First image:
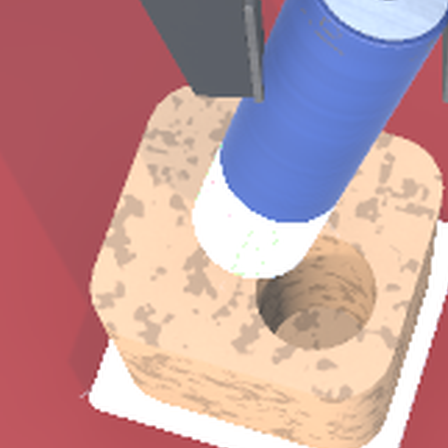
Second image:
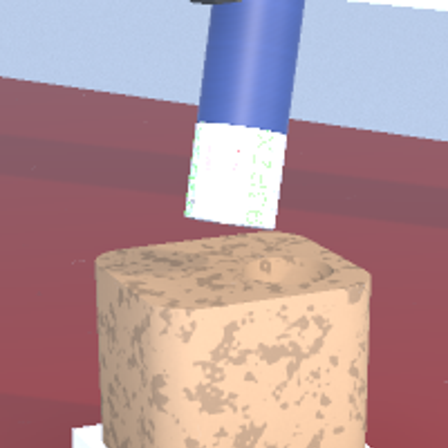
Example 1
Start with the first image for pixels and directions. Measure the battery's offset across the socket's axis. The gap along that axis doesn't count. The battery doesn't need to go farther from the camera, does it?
No, it doesn't.

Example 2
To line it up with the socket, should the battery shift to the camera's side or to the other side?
the camera's side

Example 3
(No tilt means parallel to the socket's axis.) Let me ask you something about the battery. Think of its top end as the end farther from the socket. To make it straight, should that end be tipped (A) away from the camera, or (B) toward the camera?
B

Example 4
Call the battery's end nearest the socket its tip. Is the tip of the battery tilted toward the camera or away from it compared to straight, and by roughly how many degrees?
Toward the camera, 4°

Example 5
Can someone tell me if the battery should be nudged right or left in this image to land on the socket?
It should be nudged right.

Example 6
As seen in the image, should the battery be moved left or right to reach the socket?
Right

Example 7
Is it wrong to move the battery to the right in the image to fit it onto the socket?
No

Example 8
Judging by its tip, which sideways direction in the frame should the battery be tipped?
Right

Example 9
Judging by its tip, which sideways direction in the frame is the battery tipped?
Left
